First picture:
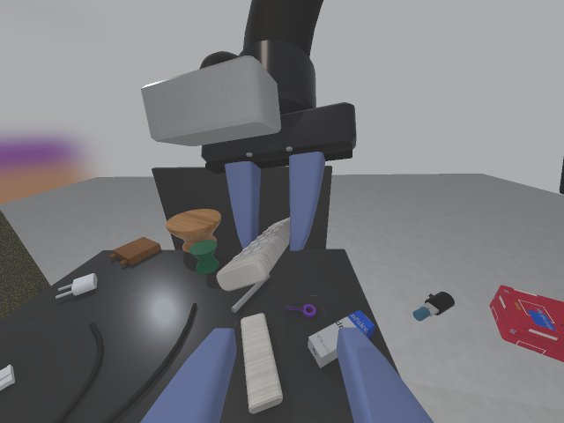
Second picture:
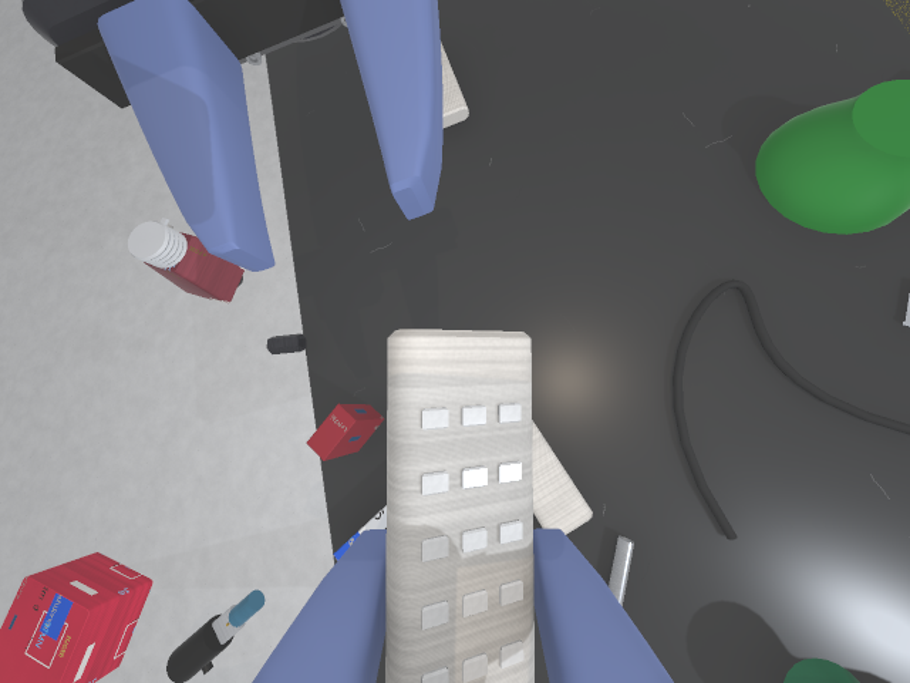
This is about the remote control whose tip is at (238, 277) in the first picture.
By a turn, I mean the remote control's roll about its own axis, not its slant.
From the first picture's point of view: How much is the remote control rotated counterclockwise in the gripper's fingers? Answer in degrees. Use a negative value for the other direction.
20
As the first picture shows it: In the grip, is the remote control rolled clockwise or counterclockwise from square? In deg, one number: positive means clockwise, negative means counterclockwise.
-20
